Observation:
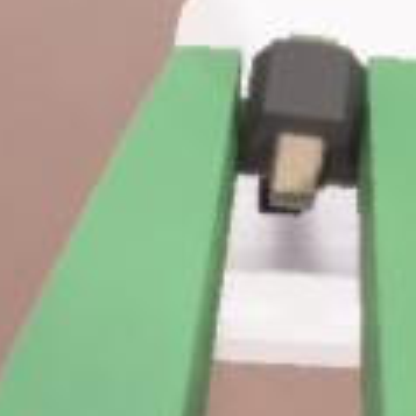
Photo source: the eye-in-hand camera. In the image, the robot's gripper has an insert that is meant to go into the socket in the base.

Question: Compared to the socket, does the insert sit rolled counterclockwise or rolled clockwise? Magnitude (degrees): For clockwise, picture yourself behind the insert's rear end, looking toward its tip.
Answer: 4° clockwise

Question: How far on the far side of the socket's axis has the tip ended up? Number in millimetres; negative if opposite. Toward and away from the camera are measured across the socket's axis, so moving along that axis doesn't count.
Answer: -0.6

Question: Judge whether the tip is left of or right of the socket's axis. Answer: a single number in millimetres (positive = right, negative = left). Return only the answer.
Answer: 1.6

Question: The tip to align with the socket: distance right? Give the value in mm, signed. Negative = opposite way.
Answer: -1.6

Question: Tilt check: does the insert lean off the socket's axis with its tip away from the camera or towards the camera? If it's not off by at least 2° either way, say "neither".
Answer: Away

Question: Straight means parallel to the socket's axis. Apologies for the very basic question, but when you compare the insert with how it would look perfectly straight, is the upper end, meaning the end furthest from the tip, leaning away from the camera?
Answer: No

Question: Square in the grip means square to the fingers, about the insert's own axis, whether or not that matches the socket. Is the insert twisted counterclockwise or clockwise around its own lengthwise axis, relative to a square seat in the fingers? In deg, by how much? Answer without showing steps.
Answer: 4° clockwise
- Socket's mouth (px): [281, 191]
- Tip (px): [295, 188]
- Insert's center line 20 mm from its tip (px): [299, 147]
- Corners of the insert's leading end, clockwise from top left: [276, 164], [318, 170], [313, 212], [270, 207]
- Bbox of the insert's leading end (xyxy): [270, 164, 318, 212]
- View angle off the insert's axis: 12°
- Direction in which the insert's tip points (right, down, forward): [-0.05, 0.39, 0.92]
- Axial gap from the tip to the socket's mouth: 2.9 mm
